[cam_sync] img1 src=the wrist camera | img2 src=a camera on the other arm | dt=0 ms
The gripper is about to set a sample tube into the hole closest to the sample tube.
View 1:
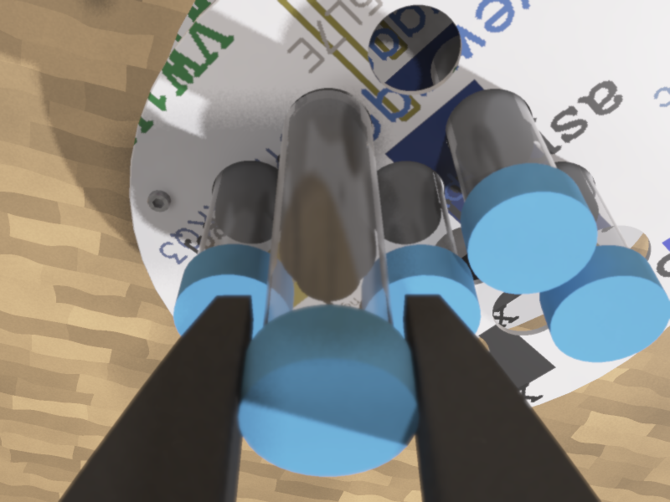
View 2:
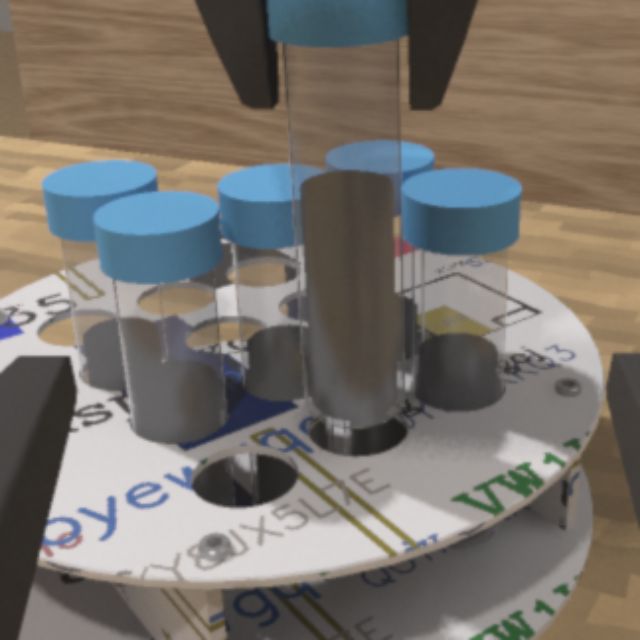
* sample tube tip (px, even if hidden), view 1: (327, 129)
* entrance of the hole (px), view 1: (328, 128)
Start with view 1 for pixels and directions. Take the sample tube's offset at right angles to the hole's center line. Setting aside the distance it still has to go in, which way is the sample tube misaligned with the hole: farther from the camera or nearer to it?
Nearer
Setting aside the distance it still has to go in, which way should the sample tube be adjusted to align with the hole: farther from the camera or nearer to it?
Farther
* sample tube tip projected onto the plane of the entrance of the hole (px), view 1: (327, 113)
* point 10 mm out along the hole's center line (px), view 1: (328, 149)
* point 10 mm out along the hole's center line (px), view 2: (357, 386)
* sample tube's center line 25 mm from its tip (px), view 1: (327, 188)
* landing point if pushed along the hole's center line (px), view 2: (356, 439)
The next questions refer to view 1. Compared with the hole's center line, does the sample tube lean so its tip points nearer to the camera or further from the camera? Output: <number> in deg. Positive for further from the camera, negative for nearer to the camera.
0
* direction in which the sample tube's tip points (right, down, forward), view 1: [-0.01, -0.60, 0.80]
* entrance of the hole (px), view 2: (358, 428)
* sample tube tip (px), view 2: (355, 404)
